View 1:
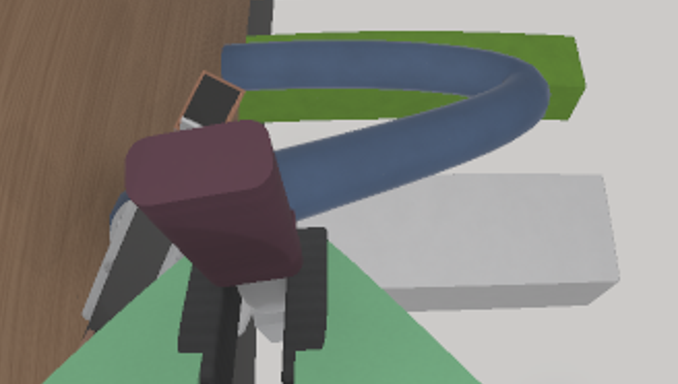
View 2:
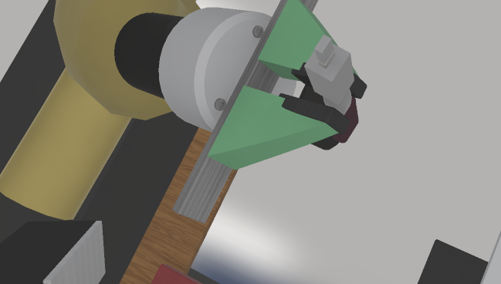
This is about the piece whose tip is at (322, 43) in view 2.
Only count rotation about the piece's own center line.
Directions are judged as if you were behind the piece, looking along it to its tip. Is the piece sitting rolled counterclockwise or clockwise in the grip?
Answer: counterclockwise
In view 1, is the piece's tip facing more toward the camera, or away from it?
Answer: away
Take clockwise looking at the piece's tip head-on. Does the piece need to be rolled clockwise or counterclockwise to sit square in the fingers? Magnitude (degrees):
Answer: 7 degrees counterclockwise
